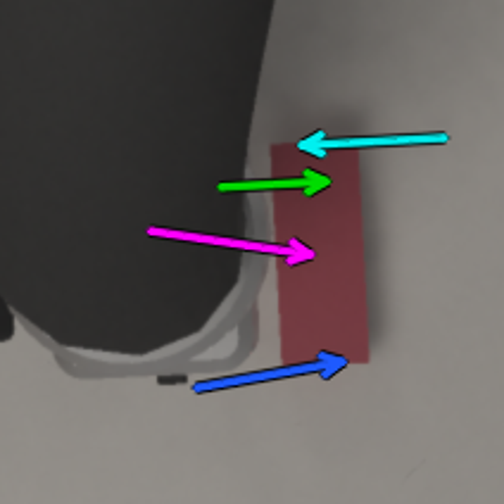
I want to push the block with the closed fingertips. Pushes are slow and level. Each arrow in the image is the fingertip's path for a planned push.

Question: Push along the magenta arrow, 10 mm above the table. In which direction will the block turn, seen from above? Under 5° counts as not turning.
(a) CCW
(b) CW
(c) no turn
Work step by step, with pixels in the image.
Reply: The push goes from (150, 231) to (309, 254).
In the image, it goes mostly right.
The center of mass is at (319, 253).
The push's line passes through the center of mass.
Pushing right, through the center of mass, slides it with almost no turn.
Answer: c
